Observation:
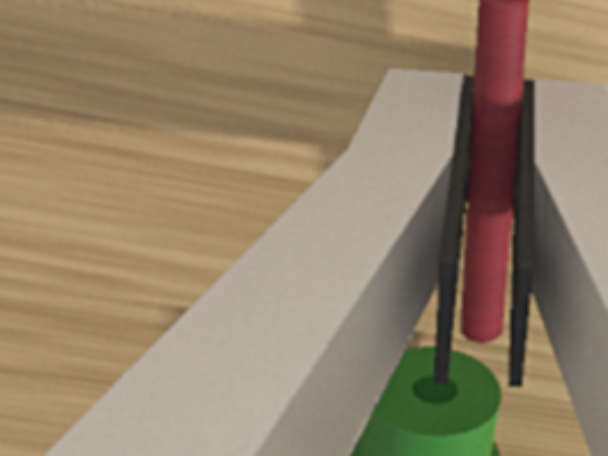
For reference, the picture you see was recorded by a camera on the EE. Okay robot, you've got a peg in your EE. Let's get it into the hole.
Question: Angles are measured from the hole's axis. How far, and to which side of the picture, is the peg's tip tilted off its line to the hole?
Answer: 5.2° to the right

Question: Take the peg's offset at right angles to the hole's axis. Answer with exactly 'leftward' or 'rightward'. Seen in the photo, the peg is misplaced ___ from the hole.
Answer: rightward

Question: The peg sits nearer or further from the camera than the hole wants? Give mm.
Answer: Further, 3.1 mm.

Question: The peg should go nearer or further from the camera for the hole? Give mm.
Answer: Nearer, 3.1 mm.

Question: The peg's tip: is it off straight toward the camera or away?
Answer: Away, by 4.3°.

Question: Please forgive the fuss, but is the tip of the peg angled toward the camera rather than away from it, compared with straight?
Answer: No
